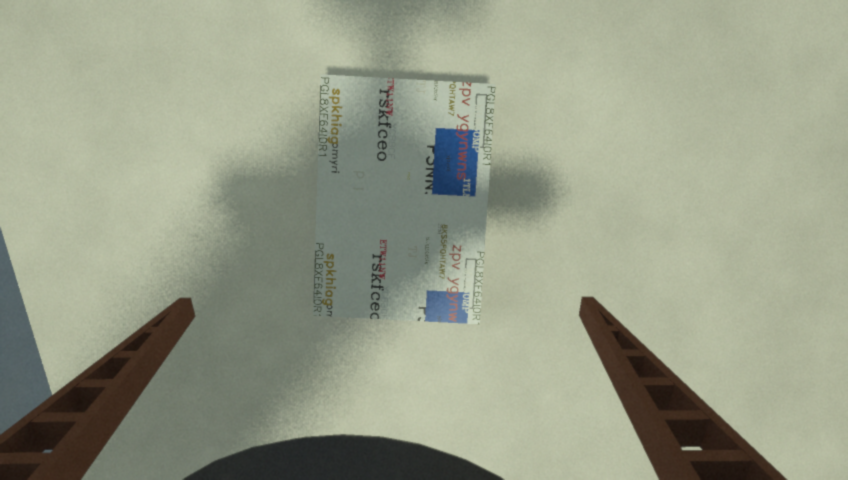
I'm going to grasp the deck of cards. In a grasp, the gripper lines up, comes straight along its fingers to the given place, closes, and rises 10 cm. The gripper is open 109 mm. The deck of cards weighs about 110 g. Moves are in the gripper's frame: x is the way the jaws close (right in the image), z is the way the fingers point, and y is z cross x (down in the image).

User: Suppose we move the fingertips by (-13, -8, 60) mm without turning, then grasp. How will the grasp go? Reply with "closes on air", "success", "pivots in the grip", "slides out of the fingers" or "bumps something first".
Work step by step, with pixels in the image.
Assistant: Open fingertips: (221, 202) and (503, 201)
Their height above the table: 30 mm
Way in: clear.
Between the pads: nothing. They close 10 mm short of it.
Answer: closes on air
